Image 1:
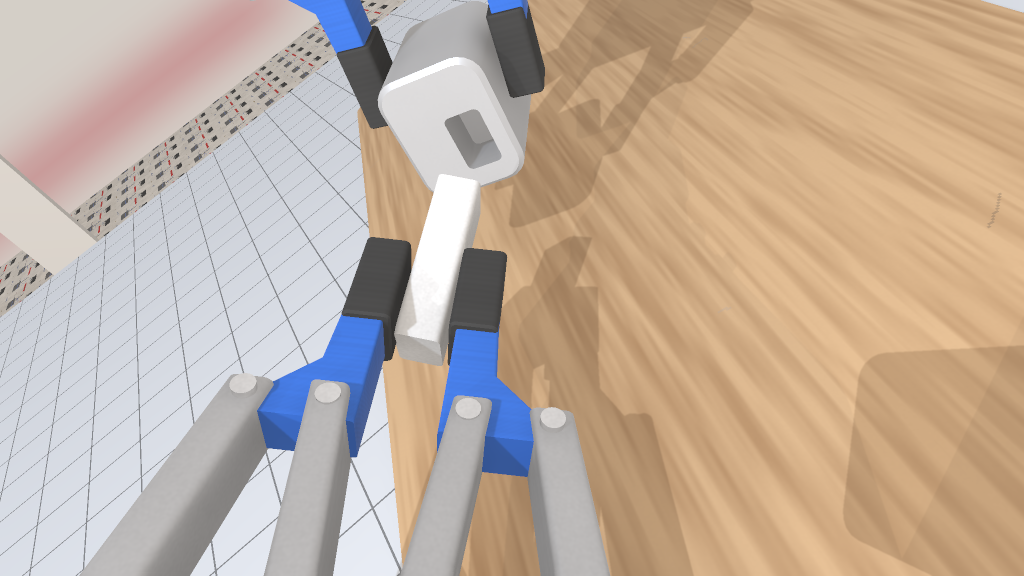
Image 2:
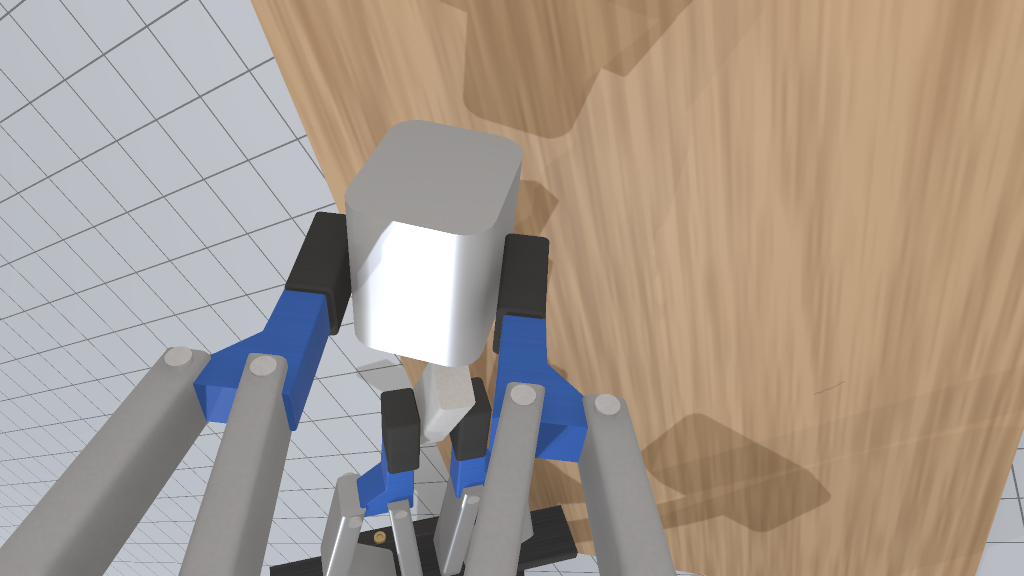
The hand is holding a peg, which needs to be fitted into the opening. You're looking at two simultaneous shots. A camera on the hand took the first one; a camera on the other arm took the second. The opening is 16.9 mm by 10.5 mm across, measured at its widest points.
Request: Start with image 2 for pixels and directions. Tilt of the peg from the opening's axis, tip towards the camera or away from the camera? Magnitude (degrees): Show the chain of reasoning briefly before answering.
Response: Tip at (453, 379)
30 mm back along its center line: (432, 408)
If it were straight, that would be at (449, 442)
The difference has a component of 28.1 px away from the camera
At about 2.64 px/mm, that's 28.1 / 2.64 = 10.6 mm
Its tail end leans asin(10.6 / 30) = 21° that way, so its tip points towards the camera
Answer: Towards, 21 degrees

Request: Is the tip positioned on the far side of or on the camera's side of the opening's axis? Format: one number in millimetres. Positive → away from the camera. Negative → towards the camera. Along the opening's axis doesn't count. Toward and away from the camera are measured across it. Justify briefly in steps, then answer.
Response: Image 2: tip at (453, 379), opening at (457, 300)
Image 1: tip at (460, 195), opening at (473, 139)
Let g be the gap along the axis, d the offset away from image 2's camera, and s the offset to the right in image 2
s ≈ 0.3 mm
In image 2 it looks 22.0 mm out along the axis: 0.72 g - 0.69 d = 22.0
In image 1 it looks 13.8 mm out along the axis: 0.52 g + 0.79 d - 0.34 s = 13.8
Solving: g = 29.1 mm, d = -1.5 mm
Answer: -1.5

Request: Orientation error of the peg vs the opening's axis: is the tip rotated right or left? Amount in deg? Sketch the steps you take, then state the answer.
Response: Tip at (453, 379)
30 mm back along its center line: (432, 408)
If it were straight, that would be at (449, 442)
The difference has a component of 19.2 px left
At about 3.23 px/mm, that's 19.2 / 3.23 = 5.9 mm
Its tail end leans asin(5.9 / 30) = 11° that way, so its tip points right
Answer: Right, 11 degrees

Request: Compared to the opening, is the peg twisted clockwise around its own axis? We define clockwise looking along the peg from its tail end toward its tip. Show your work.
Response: Across its tip, its midline runs from (435, 381) to (470, 377)
Matched to the opening, that would run from (436, 372) to (470, 386)
So it's rolled about 30° clockwise
Answer: Yes
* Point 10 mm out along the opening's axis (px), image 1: (469, 159)
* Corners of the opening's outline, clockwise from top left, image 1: (442, 120), (477, 107), (503, 158), (470, 170)
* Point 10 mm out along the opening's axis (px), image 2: (455, 328)
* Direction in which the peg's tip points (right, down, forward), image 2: [0.29, -0.42, -0.86]
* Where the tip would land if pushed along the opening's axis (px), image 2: (458, 305)
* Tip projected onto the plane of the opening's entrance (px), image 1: (473, 135)
